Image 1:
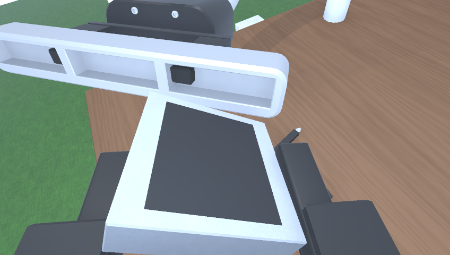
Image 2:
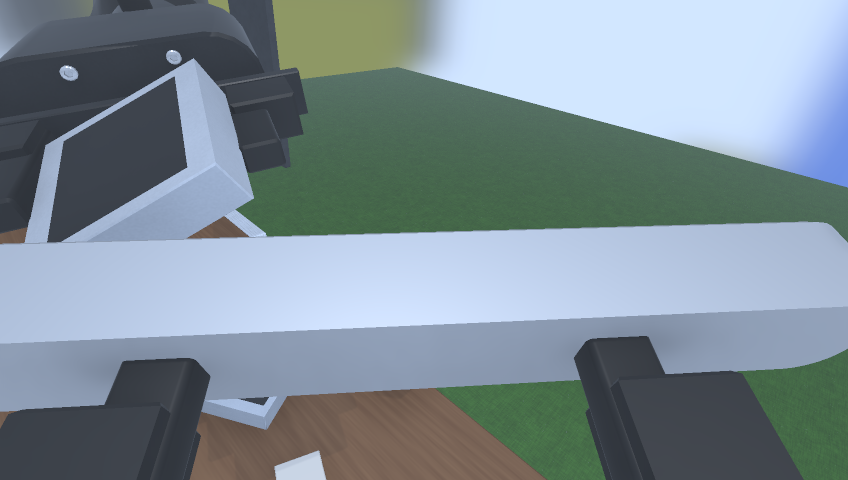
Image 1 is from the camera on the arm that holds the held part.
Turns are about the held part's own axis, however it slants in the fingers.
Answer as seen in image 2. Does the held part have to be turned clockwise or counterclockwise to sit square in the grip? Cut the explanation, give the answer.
clockwise

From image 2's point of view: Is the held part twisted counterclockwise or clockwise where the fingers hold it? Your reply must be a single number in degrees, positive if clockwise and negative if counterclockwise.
-21

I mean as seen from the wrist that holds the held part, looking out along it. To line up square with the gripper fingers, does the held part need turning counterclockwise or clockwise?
counterclockwise
